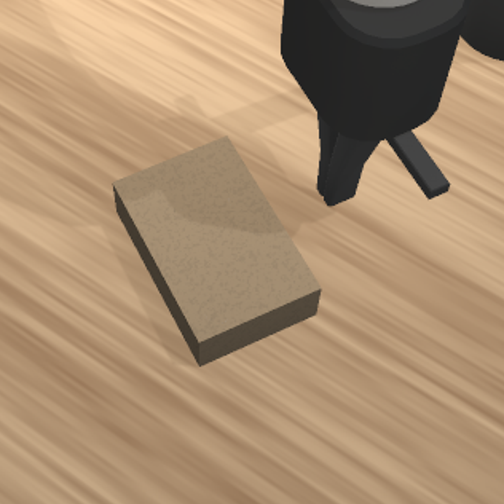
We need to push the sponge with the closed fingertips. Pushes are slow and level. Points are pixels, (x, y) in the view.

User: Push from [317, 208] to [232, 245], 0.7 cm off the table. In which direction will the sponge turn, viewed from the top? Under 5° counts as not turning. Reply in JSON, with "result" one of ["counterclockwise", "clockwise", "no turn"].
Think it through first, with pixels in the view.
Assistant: In the view, it goes mostly left.
The center of mass is at [213, 248]. Projected to the push's height, it's at [213, 254].
The push's line passes through the center of mass.
Pushing left, through the center of mass, slides it with almost no turn.
Answer: {"result": "no turn"}
